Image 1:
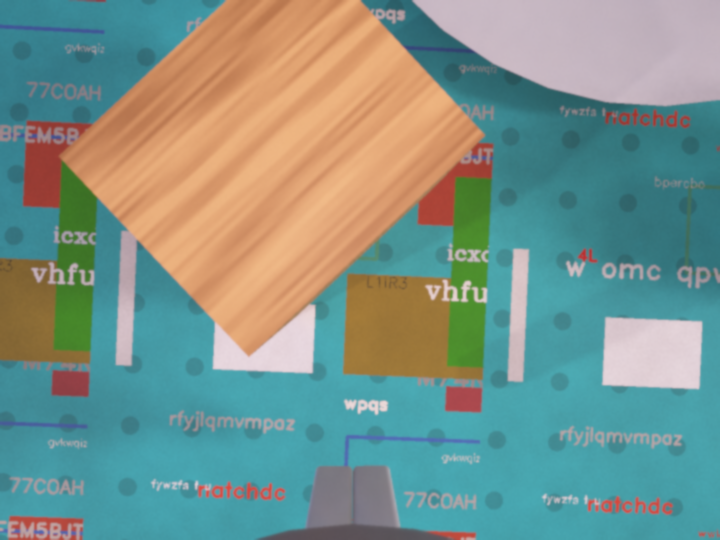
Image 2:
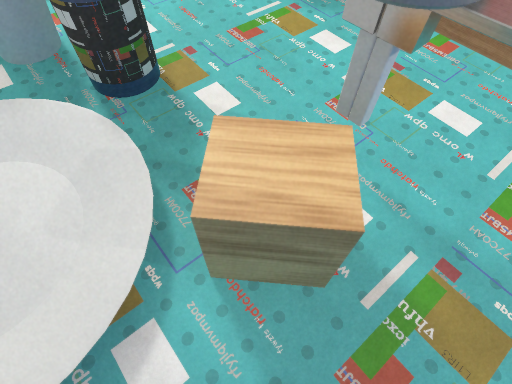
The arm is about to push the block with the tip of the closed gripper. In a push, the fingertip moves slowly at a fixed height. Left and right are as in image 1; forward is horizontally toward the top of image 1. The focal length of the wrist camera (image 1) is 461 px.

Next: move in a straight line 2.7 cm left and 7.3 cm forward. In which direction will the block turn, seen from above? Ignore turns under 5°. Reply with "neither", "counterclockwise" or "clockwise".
clockwise

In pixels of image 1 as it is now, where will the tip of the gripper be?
(263, 241)

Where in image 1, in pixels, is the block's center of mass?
(295, 180)
